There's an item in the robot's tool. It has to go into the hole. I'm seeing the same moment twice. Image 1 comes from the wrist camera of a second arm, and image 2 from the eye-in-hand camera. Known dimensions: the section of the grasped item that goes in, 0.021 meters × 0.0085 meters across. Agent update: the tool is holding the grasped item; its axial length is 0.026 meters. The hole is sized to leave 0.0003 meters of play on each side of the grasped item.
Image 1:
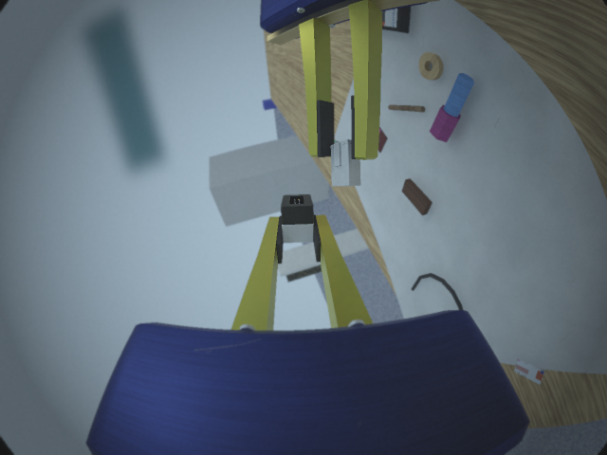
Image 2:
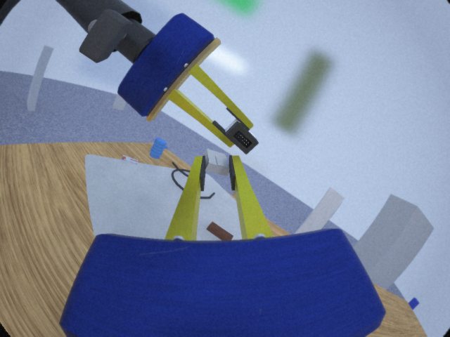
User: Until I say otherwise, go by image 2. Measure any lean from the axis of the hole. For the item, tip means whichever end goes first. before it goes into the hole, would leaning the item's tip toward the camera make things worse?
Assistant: yes
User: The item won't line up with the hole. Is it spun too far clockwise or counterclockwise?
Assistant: It's spun 19° too far counterclockwise.
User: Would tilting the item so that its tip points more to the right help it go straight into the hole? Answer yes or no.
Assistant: yes
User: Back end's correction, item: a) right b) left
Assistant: b
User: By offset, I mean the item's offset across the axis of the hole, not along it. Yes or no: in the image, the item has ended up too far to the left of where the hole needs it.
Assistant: Yes
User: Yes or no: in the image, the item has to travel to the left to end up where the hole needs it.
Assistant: No
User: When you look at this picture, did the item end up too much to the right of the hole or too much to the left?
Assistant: left
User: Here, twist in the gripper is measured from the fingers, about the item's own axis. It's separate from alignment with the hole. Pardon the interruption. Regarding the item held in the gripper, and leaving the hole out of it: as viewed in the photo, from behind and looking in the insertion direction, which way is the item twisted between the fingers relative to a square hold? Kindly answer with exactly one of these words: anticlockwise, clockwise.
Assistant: clockwise
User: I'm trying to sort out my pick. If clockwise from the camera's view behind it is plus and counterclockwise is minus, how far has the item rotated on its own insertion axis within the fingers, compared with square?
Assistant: 25°
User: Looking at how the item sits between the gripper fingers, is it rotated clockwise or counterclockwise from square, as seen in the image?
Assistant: Clockwise
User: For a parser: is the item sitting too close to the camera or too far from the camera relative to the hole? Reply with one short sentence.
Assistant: It is too far from the camera.
